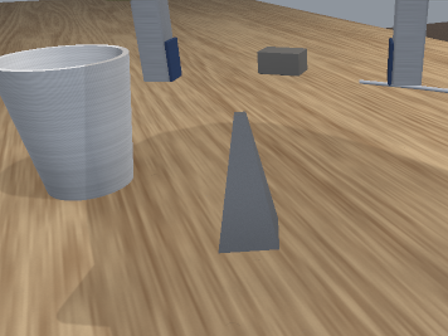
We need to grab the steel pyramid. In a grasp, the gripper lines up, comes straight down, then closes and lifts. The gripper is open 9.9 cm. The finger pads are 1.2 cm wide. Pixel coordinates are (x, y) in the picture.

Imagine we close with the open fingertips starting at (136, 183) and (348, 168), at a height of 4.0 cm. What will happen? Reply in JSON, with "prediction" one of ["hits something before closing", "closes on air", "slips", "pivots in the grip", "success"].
{"prediction": "success"}
